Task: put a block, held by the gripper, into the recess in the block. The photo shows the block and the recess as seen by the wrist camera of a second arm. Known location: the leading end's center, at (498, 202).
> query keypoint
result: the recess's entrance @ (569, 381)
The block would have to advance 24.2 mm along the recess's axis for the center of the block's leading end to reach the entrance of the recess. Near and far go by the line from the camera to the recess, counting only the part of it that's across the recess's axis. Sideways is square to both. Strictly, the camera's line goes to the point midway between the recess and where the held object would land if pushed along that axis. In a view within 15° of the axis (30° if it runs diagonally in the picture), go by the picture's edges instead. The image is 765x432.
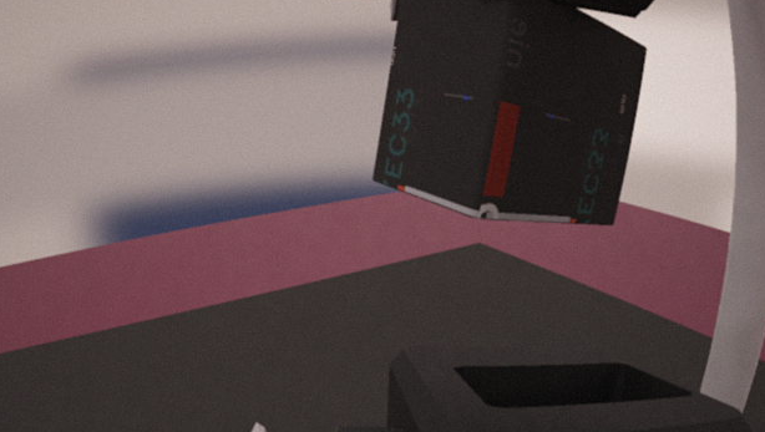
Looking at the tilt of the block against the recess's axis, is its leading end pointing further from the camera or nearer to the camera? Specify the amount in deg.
Further, 11°
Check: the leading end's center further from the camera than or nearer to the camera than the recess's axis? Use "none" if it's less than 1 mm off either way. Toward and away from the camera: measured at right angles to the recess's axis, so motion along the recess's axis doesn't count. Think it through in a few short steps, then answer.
Leading end at (498, 202), recess at (569, 381)
Gap along the axis ≈ 24.2 mm
Pushed straight in, it lands at (490, 384)
Its miss has a component of 7.9 px nearer to the camera
Scale that way ≈ 1.76 px/mm
Offset = 7.9 / 1.76 = 4.5 mm
So: Nearer
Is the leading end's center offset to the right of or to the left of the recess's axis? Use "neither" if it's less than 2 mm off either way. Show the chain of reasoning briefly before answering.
Leading end at (498, 202), recess at (569, 381)
Gap along the axis ≈ 24.2 mm
Pushed straight in, it lands at (490, 384)
Its miss has a component of 78.3 px to the left
Scale that way ≈ 7.19 px/mm
Offset = 78.3 / 7.19 = 10.9 mm
So: Left
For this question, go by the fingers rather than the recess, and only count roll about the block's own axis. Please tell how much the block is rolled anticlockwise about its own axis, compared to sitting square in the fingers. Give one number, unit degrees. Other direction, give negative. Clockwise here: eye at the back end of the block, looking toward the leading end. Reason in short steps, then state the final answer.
Across its leading end, its midline runs from (449, 185) to (558, 223)
Square in the fingers, that would run from (484, 190) to (518, 218)
So it's rolled about 34° anticlockwise
So: 34
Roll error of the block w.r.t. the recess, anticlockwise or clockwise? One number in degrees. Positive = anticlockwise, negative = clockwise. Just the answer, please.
31
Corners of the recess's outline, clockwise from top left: (450, 366), (622, 362), (698, 395), (489, 408)
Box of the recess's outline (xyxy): [450, 362, 698, 408]
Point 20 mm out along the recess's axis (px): (578, 237)
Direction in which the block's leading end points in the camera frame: [-0.15, 0.95, 0.29]
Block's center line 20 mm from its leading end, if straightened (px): (497, 56)
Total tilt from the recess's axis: 16°
